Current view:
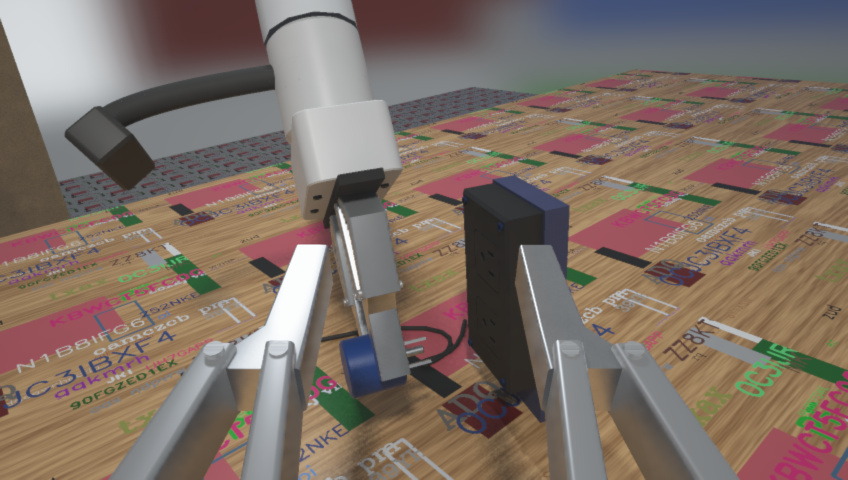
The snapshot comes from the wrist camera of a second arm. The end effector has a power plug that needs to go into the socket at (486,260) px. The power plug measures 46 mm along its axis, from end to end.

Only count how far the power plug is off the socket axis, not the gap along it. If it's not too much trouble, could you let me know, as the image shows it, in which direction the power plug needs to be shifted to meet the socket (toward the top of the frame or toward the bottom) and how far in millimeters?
Toward the top of the frame, 39.9 mm

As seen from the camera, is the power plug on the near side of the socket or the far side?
far
